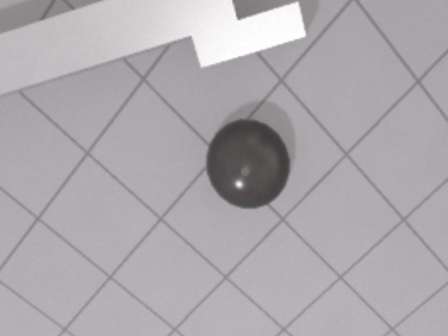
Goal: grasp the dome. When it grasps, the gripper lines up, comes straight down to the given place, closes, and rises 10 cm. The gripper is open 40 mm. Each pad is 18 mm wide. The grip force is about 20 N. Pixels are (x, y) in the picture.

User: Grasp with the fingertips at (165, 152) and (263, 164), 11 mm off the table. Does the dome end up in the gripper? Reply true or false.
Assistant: false
